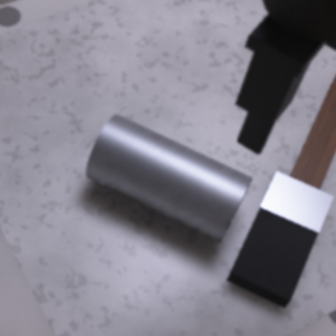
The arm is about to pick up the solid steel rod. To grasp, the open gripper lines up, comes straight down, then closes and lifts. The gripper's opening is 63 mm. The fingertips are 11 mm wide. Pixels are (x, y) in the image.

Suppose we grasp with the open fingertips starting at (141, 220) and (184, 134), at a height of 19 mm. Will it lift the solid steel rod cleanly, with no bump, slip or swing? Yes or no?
Yes
